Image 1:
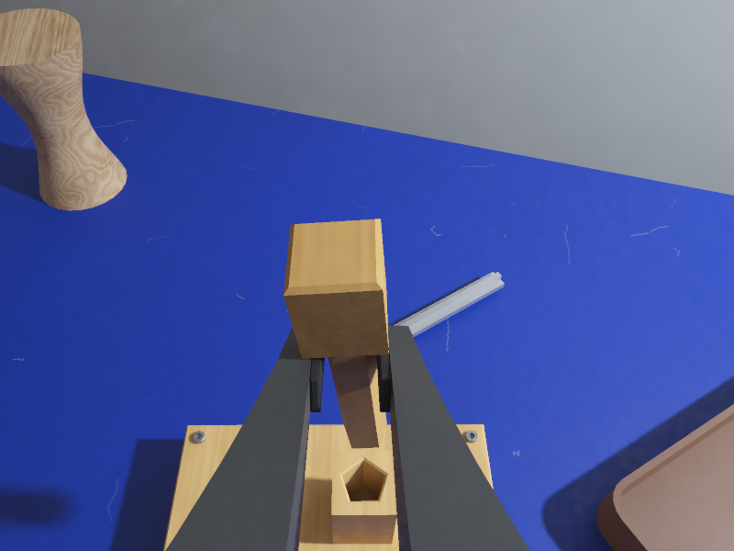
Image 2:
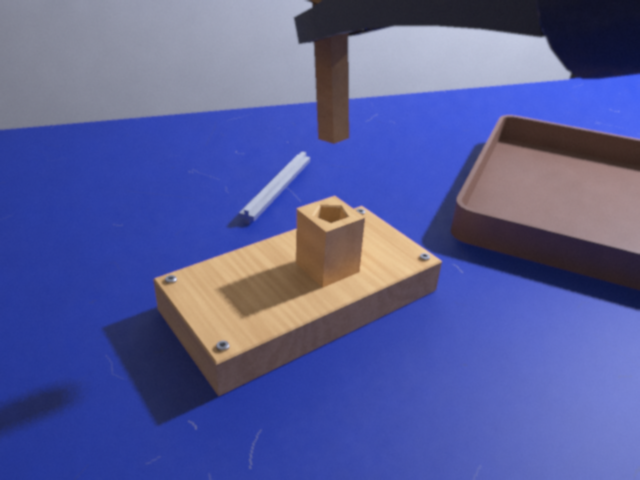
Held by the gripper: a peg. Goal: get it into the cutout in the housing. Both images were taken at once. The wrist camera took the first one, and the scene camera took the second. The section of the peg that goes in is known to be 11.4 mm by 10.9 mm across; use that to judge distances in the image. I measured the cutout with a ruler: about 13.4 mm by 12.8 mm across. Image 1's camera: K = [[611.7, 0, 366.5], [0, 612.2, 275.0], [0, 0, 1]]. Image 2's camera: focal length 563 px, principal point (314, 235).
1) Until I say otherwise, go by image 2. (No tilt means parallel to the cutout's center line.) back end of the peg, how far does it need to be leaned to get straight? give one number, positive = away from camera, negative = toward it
+4°

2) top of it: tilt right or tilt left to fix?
right

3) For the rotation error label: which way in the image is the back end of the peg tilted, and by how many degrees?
Left, 5°

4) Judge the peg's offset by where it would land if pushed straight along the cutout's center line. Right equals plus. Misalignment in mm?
-0.7 mm

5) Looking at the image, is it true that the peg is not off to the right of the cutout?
Yes

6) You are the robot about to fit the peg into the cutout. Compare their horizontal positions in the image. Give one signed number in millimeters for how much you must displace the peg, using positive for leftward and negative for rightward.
-0.7 mm
